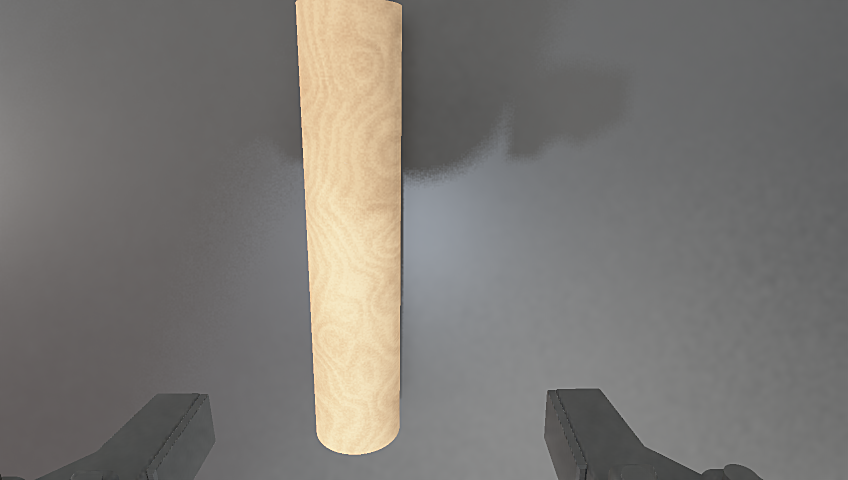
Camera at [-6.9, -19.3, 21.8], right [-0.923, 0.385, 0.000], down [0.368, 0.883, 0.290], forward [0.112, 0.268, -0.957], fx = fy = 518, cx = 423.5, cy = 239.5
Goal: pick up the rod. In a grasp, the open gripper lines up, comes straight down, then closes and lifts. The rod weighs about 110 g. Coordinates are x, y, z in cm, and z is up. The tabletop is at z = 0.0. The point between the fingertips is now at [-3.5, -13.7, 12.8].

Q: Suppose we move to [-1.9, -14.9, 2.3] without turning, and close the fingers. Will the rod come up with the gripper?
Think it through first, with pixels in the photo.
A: Open fingertips: [266, 242] and [436, 240]
Their height above the table: 2.3 cm
Way in: clear.
The fingers overlap it by 1.4 cm from their tips.
Width at the pads: 3.5 cm
Once gripped, the pads press on it about 15° from head-on.
Weight: about 110 g
Center of mass: [354, 241], 0.1 cm horizontally from the middle of where it's gripped
The pads can hold that.
Answer: Yes

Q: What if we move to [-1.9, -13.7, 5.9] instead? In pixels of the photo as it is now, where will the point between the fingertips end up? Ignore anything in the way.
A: [351, 303]

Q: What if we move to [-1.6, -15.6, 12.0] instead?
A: [261, 350]
